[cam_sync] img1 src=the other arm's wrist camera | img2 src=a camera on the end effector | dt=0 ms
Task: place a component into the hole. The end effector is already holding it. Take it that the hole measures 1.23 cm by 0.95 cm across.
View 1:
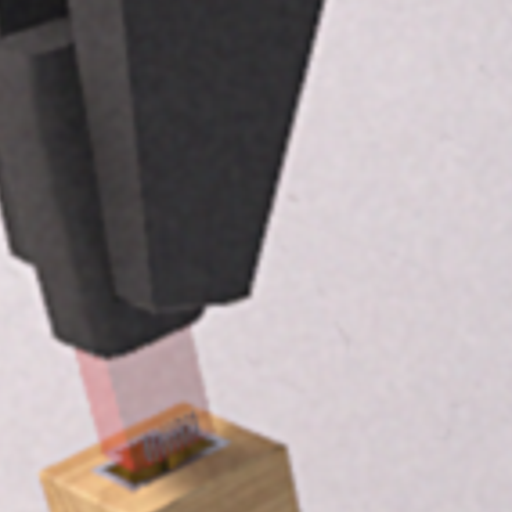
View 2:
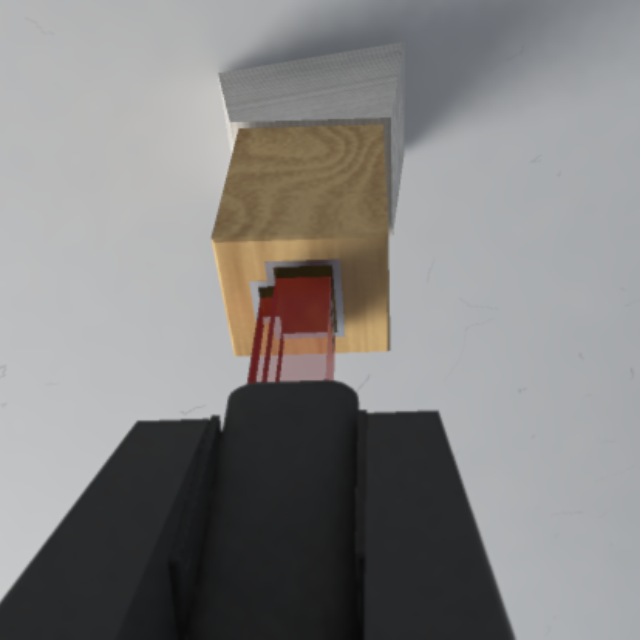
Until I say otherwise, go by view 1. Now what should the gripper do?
It's lined up and straight, so slide it straight in.
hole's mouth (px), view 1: (160, 456)
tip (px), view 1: (159, 445)
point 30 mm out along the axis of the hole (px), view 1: (100, 212)
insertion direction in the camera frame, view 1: [0.14, 0.82, 0.55]
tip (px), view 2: (306, 308)
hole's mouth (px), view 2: (306, 300)
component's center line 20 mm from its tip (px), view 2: (293, 467)
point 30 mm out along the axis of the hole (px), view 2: (285, 561)
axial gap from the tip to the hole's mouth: 1 mm
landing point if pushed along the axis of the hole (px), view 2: (307, 299)
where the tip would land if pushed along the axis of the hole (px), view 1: (162, 456)
